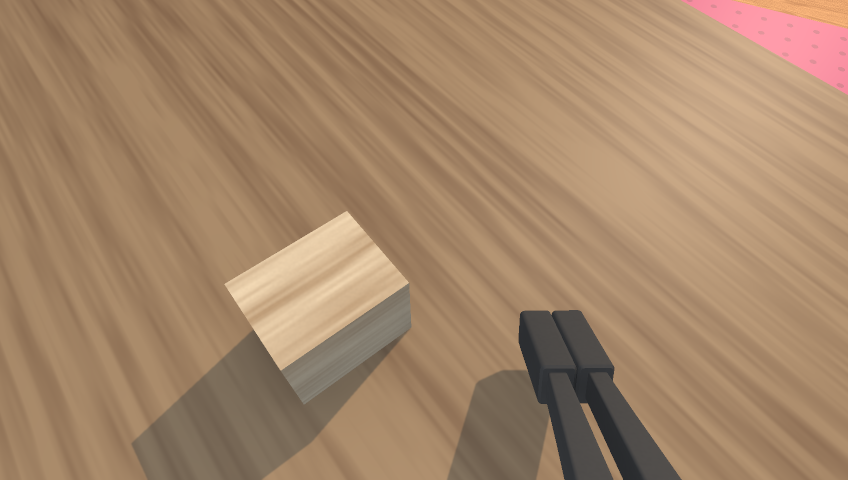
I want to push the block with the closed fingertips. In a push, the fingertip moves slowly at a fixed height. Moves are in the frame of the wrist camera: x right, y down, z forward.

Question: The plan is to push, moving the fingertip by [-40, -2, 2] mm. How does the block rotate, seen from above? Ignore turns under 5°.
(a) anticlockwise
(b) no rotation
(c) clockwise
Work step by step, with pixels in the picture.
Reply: The push goes from [549, 326] to [386, 316].
In the picture, it goes mostly left.
The center of mass is at [325, 307]. Projected to the push's height, it's at [328, 314].
The push's line passes through the center of mass.
Pushing left, through the center of mass, slides it with almost no turn.
Answer: b
